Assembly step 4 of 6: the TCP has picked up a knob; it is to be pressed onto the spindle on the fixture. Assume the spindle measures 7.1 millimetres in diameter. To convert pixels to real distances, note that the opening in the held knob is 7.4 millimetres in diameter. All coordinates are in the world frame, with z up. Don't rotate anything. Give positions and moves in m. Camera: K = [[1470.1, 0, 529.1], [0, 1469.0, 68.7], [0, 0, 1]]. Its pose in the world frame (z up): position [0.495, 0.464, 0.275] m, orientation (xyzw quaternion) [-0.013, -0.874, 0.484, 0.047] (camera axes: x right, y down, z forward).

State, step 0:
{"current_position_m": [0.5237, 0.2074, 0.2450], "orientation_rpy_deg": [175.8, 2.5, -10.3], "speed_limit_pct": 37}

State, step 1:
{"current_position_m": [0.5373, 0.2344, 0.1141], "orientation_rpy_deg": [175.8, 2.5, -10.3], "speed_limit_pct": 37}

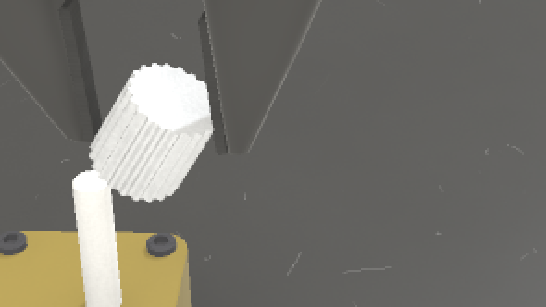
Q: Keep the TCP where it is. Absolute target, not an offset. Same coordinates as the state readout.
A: [0.5373, 0.2344, 0.1141]
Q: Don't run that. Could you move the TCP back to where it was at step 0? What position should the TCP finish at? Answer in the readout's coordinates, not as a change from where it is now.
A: [0.5237, 0.2074, 0.2450]
